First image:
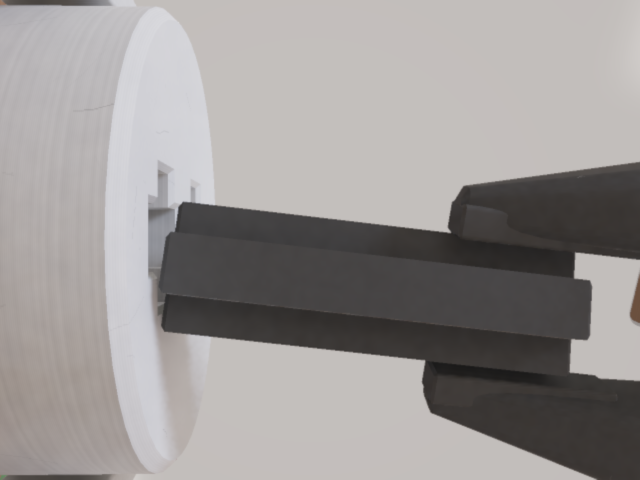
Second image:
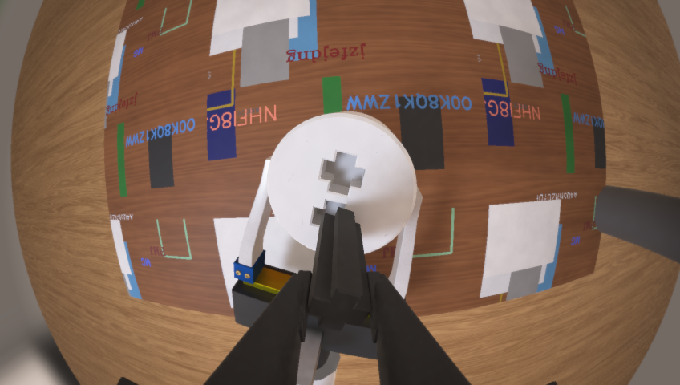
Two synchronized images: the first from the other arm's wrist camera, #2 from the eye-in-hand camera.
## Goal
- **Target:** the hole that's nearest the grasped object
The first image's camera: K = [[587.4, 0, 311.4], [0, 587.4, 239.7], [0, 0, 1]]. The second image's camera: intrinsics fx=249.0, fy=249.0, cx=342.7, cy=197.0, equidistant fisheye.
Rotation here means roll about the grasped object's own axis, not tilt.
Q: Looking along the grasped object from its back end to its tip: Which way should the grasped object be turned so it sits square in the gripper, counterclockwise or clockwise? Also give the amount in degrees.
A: Counterclockwise, 19°
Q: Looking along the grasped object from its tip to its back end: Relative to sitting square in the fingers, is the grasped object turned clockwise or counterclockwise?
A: Counterclockwise
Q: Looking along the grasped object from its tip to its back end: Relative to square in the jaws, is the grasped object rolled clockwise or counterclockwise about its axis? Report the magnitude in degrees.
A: Counterclockwise, 19°
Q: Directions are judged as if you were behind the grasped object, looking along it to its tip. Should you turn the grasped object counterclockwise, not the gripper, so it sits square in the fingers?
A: Yes
